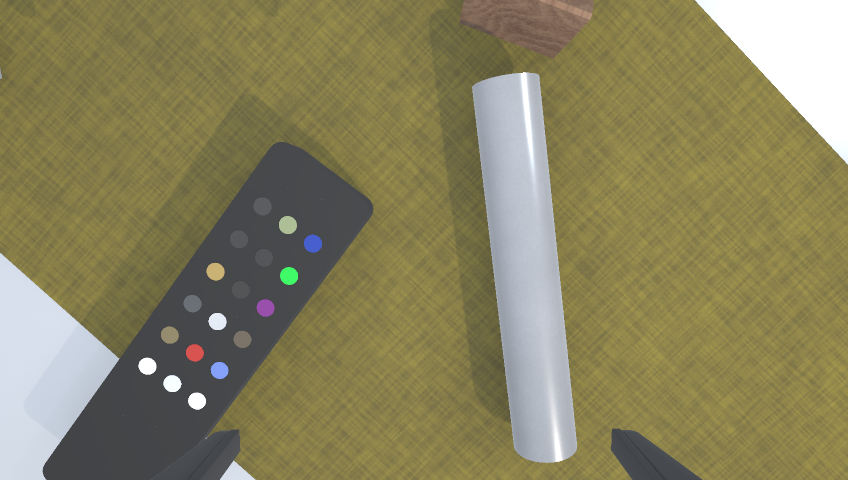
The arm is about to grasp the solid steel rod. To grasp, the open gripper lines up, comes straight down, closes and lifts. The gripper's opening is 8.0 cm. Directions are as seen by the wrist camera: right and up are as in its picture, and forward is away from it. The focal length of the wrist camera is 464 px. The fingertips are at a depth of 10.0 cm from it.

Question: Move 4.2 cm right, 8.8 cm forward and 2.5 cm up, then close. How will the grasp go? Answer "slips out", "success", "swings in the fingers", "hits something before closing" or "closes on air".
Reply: success

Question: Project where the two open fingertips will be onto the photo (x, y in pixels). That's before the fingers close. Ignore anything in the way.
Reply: (429, 283) and (626, 283)
